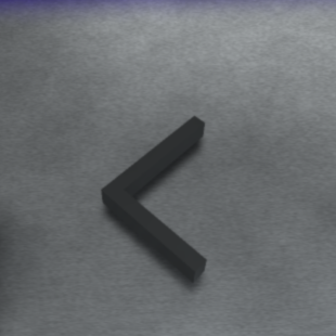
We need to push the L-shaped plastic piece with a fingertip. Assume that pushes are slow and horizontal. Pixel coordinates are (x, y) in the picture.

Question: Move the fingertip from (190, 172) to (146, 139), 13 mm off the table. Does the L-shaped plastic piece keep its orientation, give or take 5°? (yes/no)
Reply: no
